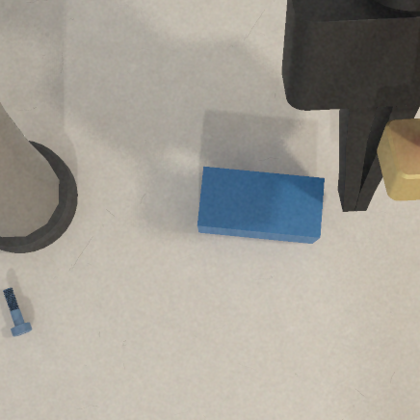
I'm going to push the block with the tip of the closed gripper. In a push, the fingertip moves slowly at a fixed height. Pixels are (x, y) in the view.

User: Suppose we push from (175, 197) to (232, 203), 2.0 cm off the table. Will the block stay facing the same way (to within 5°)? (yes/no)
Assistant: yes

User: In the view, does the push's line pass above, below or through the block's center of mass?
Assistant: Through it

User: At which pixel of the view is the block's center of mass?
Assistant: (259, 206)

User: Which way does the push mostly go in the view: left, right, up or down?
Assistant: right
